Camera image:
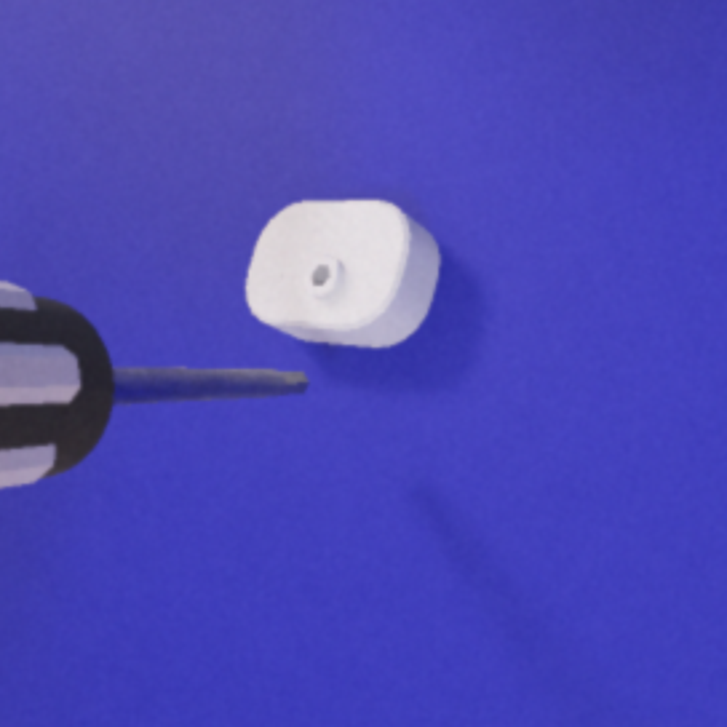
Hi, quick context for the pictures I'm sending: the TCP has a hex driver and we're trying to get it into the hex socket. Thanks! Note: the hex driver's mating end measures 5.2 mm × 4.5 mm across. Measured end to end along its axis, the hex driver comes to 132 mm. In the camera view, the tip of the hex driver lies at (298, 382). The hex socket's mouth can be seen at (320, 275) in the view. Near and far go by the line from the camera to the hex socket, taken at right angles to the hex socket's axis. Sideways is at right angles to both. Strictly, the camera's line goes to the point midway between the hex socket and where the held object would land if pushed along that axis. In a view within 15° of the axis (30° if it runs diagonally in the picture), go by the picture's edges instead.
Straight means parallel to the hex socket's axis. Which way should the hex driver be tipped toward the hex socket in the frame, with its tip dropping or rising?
dropping
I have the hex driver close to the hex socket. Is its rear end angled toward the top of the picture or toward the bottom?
Bottom
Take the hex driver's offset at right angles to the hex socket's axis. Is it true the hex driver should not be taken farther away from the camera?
No
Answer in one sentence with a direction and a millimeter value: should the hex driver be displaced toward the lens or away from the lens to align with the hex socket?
It should be displaced 10 mm away from the lens.
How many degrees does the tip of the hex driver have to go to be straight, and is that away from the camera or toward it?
20°, toward the camera
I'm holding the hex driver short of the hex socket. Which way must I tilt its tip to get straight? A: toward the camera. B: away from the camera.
A
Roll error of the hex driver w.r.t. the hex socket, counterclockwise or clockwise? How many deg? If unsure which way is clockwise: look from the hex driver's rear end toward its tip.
Hard to tell from this view: somewhere between 22 deg clockwise and 13 deg counterclockwise. A closer look or another angle would help.
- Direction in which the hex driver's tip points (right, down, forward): [0.19, 0.00, 0.98]
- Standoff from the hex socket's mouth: 2 mm
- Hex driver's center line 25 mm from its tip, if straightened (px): (200, 343)
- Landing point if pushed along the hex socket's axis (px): (304, 385)
